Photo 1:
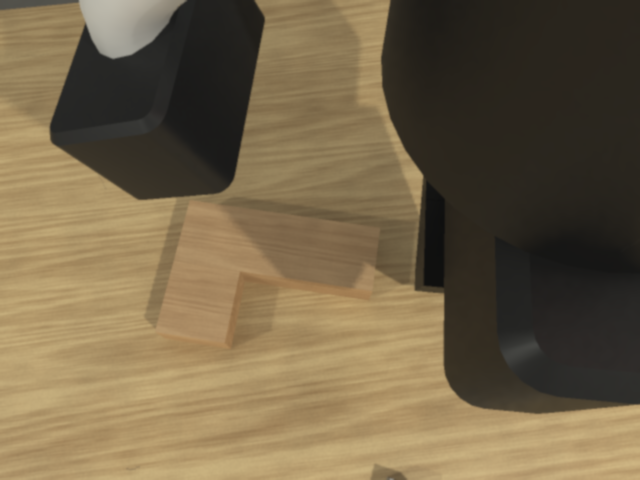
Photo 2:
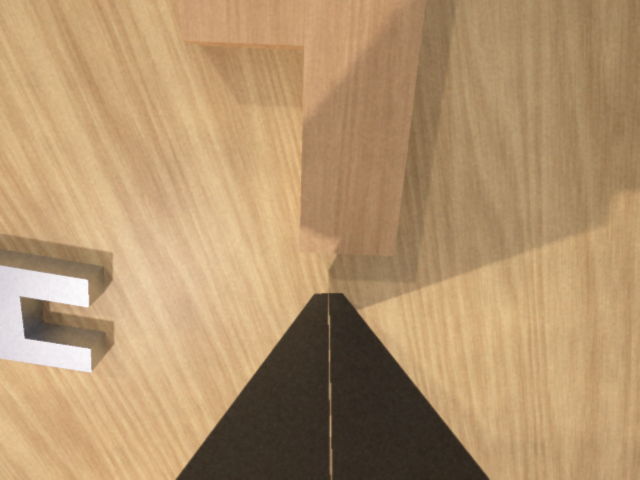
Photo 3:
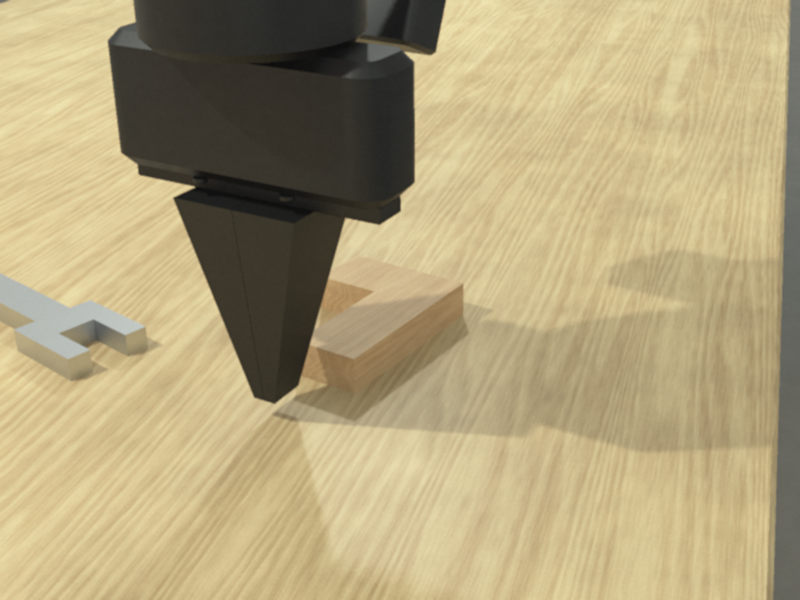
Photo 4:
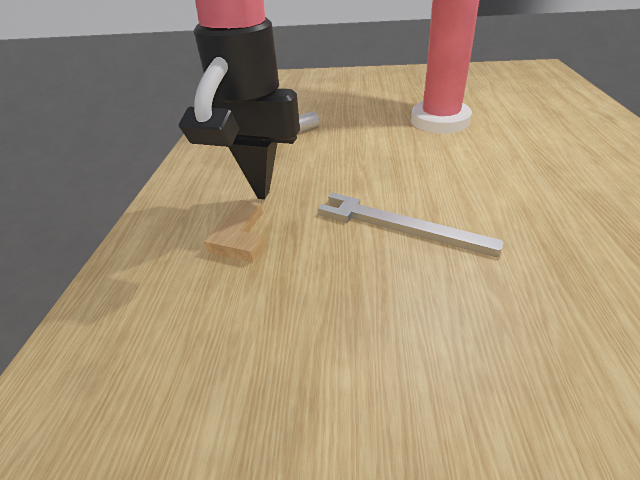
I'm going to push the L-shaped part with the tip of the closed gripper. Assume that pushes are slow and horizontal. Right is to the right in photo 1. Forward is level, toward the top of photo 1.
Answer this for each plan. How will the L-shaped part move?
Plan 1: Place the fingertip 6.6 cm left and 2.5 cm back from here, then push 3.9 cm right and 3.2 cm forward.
It slides, and turns counterclockwise by about 20° (seen from above).
